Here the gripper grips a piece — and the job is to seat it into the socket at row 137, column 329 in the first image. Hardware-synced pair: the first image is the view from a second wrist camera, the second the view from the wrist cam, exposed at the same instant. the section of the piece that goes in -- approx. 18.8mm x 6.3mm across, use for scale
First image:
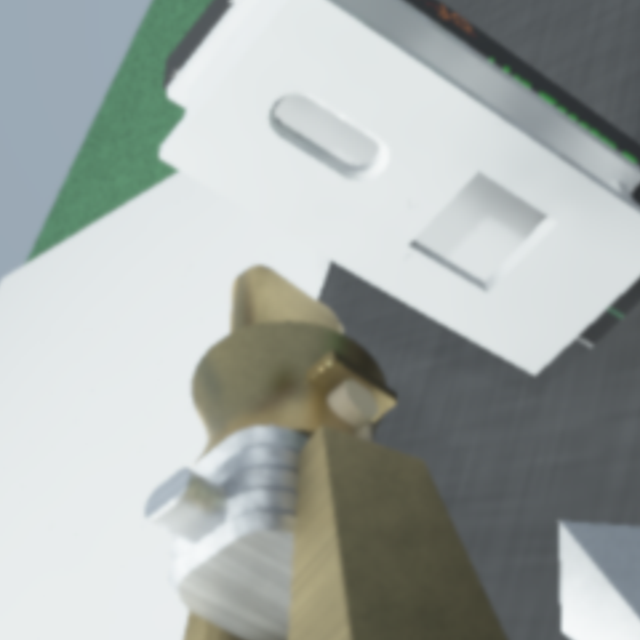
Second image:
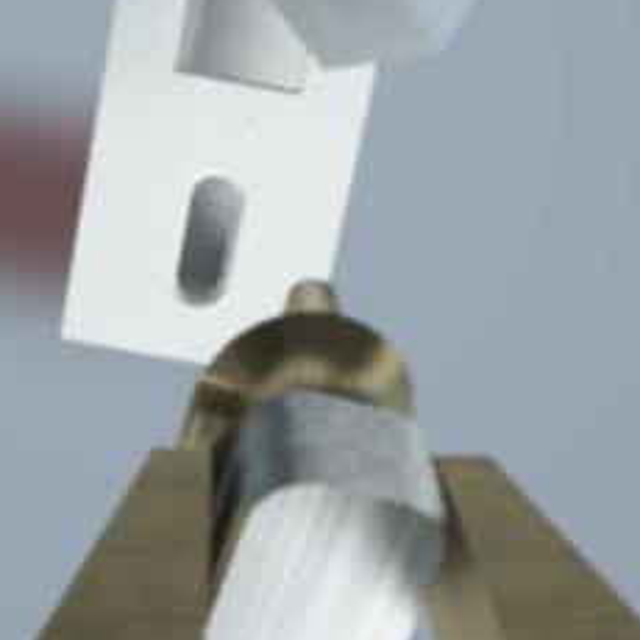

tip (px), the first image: [288, 300]
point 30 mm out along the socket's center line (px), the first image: [342, 250]
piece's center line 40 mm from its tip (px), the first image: [291, 510]
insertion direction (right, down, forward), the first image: [-0.04, -0.42, 0.91]
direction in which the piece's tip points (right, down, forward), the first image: [-0.02, -0.41, 0.91]
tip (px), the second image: [295, 337]
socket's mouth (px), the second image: [206, 240]
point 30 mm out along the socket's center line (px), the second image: [203, 321]
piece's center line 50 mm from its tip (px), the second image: [320, 577]
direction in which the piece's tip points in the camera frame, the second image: [0.04, -0.25, 0.97]
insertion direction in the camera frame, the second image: [0.03, -0.22, 0.97]
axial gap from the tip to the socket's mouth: 29 mm
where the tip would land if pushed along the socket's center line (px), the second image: [284, 256]
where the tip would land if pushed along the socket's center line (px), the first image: [283, 187]

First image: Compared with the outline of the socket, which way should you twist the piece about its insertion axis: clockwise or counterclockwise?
Twist it counterclockwise.

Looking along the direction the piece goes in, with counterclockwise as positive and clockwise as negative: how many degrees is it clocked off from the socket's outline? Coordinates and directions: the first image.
-5°

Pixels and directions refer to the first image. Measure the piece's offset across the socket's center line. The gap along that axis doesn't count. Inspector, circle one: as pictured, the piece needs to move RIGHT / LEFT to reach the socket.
Right

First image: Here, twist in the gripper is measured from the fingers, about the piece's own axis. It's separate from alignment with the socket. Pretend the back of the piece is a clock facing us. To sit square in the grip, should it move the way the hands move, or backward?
It should move backward, 14°.

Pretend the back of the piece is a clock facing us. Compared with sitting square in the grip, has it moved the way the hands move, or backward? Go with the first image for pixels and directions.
It has moved the way the hands move, 14°.

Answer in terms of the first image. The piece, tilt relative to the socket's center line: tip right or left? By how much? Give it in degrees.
right, 1°

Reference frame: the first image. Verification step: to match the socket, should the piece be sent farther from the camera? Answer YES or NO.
NO

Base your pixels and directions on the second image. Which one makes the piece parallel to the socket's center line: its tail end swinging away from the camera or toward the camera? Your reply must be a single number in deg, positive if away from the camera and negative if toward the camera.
-2

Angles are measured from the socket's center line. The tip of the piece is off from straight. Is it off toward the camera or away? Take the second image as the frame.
toward
